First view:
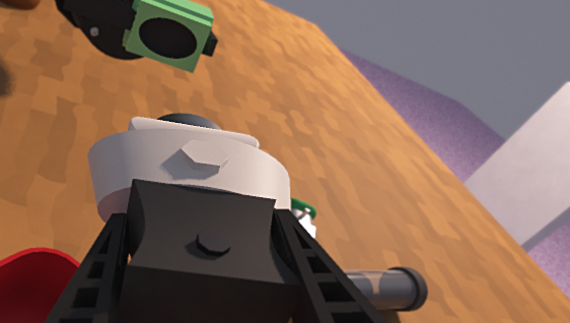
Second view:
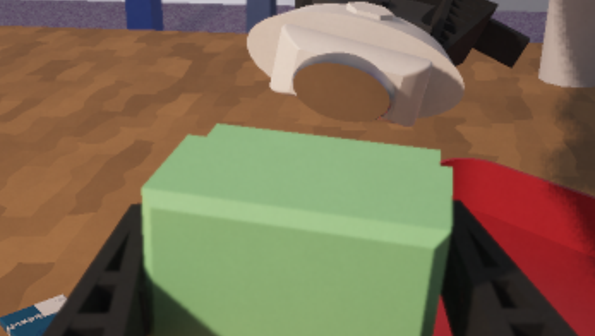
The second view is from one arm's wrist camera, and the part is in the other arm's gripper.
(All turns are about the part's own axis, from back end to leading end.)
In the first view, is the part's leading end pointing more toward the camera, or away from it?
Away

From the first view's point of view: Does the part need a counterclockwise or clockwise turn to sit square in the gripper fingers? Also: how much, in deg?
13° counterclockwise

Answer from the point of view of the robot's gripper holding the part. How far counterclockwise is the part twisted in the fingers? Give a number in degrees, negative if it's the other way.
-13
